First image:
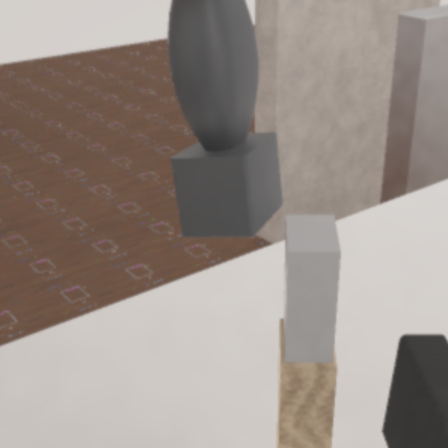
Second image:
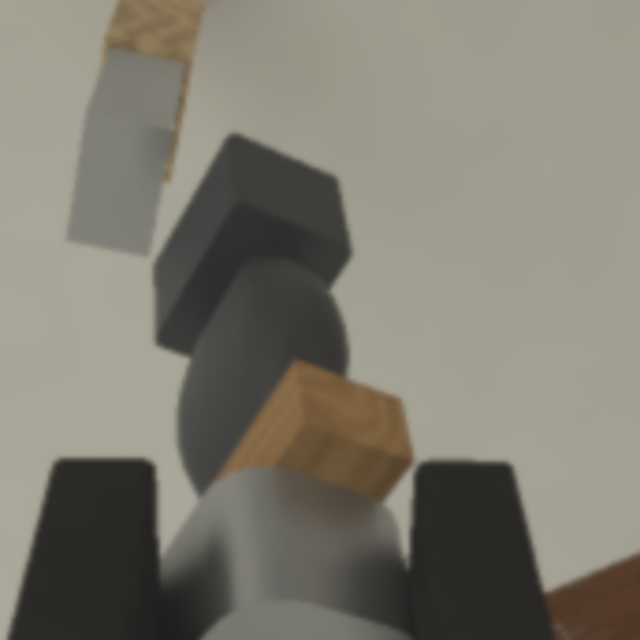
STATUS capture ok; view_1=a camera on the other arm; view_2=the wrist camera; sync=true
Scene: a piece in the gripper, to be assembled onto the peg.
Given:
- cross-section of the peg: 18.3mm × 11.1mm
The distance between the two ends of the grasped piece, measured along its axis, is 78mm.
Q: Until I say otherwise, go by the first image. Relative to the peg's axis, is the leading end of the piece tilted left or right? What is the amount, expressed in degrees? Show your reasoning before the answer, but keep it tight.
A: Leading end at (234, 220)
30 mm back along its center line: (217, 78)
If it were straight, that would be at (232, 82)
The difference has a component of 16.6 px left
At about 4.99 px/mm, that's 16.6 / 4.99 = 3.3 mm
Its tail end leans asin(3.3 / 30) = 6° that way, so its leading end points right
=> 6° right

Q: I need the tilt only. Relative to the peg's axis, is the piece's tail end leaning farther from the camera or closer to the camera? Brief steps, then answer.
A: If it were straight, the piece would be seen about 65° from end-on
It's seen about 74° from end-on
Its tail end leans 74 - 65 = 9° farther from the camera, so its leading end points closer to the camera
=> farther

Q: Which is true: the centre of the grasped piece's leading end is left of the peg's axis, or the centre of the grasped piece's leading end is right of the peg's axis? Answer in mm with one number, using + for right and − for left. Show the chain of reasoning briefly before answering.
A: Leading end at (234, 220), peg at (312, 232)
Gap along the axis ≈ 2.5 mm
Pushed straight on, it lands at (235, 230)
Its miss has a component of 77.0 px left
Scale that way ≈ 4.56 px/mm
Offset = 77.0 / 4.56 = 16.9 mm
=> -16.9

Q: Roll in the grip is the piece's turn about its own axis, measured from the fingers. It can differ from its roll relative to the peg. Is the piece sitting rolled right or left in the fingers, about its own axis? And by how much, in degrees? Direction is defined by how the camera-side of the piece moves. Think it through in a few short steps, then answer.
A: Across its leading end, its midline runs from (200, 220) to (270, 219)
Square in the fingers, that would run from (198, 226) to (271, 214)
So it's rolled about 27° left
=> 27° left

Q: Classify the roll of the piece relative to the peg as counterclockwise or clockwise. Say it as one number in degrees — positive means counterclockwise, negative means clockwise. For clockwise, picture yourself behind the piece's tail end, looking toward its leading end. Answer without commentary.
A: -16

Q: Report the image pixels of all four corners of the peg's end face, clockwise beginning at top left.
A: (285, 214), (334, 214), (341, 251), (287, 251)

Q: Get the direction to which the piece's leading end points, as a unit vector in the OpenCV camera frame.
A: [0.11, 0.92, 0.37]

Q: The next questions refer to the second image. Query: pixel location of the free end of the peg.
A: (118, 186)

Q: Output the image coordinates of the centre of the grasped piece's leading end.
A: (245, 223)

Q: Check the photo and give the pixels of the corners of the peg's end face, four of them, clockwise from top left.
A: (85, 112), (172, 130), (149, 257), (65, 241)

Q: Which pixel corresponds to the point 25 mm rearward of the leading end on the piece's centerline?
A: (256, 339)

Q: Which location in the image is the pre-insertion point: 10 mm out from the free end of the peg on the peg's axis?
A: (110, 217)

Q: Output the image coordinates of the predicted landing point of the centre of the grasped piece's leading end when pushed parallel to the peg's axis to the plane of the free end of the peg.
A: (245, 216)
